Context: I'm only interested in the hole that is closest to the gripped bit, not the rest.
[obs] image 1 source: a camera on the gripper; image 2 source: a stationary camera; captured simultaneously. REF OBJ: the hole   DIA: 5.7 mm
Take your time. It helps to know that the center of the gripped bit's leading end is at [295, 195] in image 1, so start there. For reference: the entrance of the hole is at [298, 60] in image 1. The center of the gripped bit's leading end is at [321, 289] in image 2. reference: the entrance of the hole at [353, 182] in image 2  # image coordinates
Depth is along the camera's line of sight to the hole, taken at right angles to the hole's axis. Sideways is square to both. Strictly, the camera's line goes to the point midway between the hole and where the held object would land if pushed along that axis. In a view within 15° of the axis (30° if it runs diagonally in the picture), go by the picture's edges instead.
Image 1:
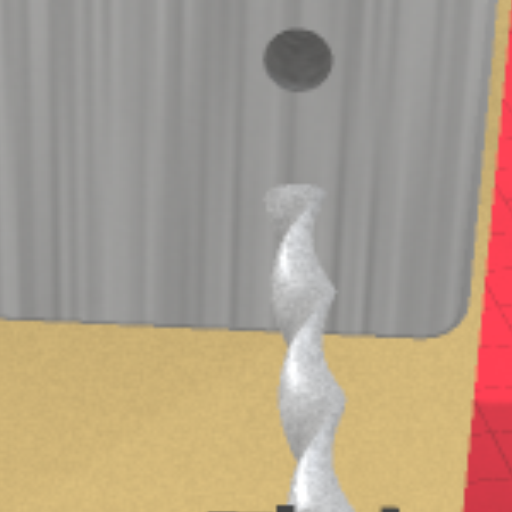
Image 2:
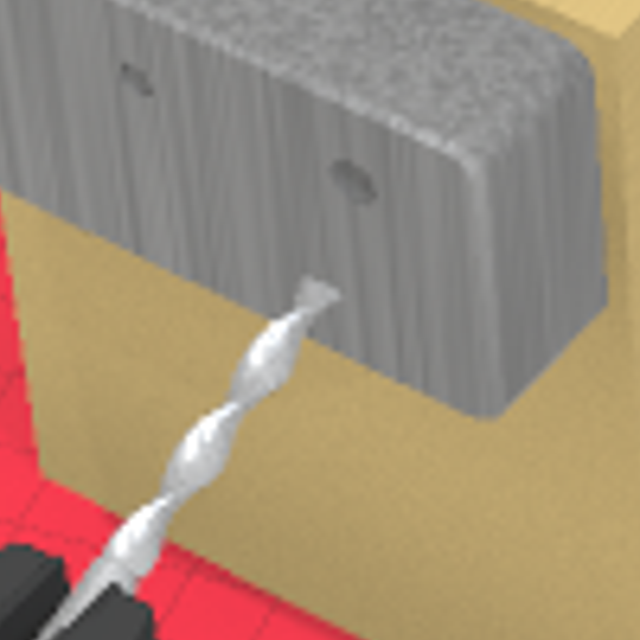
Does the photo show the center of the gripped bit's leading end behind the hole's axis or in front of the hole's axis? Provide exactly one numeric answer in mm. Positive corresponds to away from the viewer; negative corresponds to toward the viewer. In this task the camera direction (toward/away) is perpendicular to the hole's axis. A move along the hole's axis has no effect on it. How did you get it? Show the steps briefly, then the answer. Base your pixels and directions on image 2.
Image 2: leading end at [321, 289], hole at [353, 182]
Image 1: leading end at [295, 195], hole at [298, 60]
Let g be the gap along the axis, d the offset away from image 2's camera, and s the offset downward in image 2
s ≈ 5.4 mm
In image 2 it looks 9.6 mm out along the axis: 0.83 g + 0.55 d = 9.6
In image 1 it looks 0.4 mm across the axis (right is positive): -0.56 d + 0.83 s = 0.4
Solving: g = 6.7 mm, d = 7.3 mm
=> 7.3

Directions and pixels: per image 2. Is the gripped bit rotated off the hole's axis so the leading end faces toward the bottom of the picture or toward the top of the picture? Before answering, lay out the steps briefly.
Leading end at [321, 289]
30 mm back along its center line: [162, 510]
If it were straight, that would be at [135, 468]
The difference has a component of 48.5 px toward the bottom of the picture
At about 10.22 px/mm, that's 48.5 / 10.22 = 4.7 mm
Its back end leans asin(4.7 / 30) = 9° that way, so its leading end points toward the top of the picture
=> up

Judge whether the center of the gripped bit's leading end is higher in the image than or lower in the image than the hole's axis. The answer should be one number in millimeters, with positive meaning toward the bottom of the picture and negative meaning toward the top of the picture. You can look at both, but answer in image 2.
5.4
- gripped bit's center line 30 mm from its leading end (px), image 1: [316, 445]
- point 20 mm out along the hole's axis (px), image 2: [230, 300]
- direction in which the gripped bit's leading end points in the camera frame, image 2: [0.53, -0.74, 0.41]
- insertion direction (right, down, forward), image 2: [0.62, -0.60, 0.50]
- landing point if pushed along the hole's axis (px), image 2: [362, 249]
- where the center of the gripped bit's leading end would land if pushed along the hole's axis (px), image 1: [297, 158]
